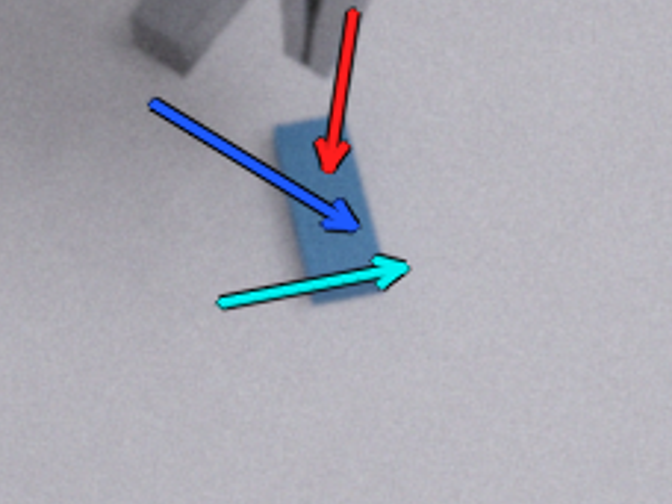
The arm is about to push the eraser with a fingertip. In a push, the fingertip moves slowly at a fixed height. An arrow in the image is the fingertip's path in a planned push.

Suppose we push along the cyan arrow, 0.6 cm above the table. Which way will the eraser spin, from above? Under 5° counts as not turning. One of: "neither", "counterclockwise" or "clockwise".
counterclockwise
